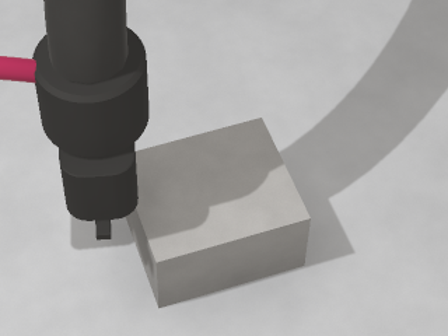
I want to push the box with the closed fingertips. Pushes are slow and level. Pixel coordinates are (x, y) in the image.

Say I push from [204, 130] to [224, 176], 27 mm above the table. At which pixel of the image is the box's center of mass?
[211, 211]

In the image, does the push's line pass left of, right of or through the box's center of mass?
Right of it

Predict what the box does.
It slides, and turns clockwise by about 15° (seen from above).
